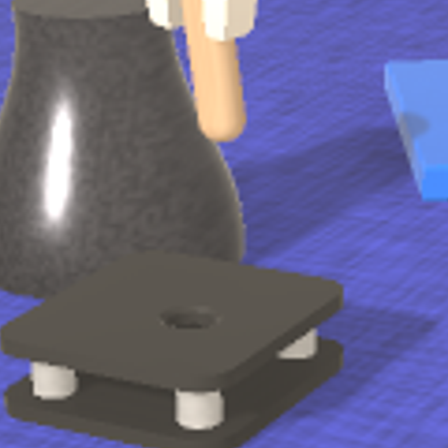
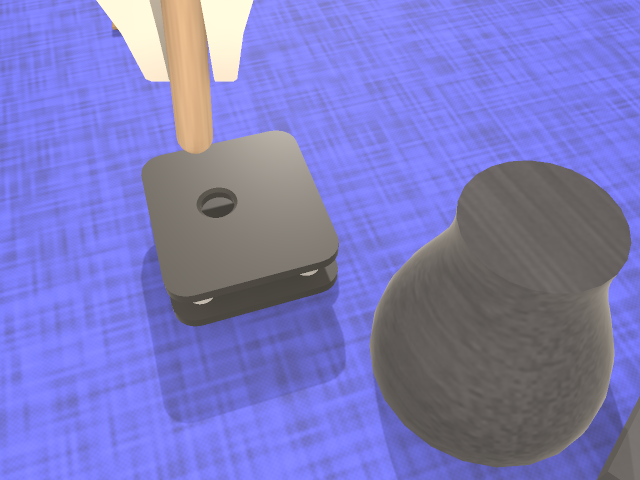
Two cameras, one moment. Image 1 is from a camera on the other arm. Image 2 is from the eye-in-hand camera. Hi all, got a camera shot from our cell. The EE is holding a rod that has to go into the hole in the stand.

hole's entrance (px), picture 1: (190, 316)
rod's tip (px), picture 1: (225, 140)
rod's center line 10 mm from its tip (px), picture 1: (213, 54)
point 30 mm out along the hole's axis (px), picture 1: (180, 60)
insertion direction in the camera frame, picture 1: [0.03, 0.89, 0.45]
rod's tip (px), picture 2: (196, 149)
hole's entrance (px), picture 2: (217, 202)
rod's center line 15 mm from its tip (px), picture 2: (188, 62)
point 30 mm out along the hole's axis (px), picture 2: (189, 66)
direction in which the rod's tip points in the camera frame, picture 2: [-0.08, 0.66, 0.74]
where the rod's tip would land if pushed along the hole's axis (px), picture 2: (213, 229)
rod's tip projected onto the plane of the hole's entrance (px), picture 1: (229, 303)
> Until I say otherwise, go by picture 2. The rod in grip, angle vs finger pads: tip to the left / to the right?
left
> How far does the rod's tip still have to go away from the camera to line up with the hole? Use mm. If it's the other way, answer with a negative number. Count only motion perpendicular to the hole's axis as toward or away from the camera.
6.0
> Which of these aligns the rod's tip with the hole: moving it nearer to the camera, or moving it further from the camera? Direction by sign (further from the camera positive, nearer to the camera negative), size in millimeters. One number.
6.0
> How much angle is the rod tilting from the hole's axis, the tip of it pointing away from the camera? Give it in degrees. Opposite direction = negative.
-3
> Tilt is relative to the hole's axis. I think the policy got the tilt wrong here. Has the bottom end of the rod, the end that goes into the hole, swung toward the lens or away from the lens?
toward
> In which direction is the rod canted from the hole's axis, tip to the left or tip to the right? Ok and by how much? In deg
5 degrees left
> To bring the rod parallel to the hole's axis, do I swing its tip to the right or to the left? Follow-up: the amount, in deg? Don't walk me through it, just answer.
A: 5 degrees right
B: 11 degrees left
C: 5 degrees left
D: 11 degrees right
A
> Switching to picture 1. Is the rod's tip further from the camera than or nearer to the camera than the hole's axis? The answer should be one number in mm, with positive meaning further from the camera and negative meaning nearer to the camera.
4.1
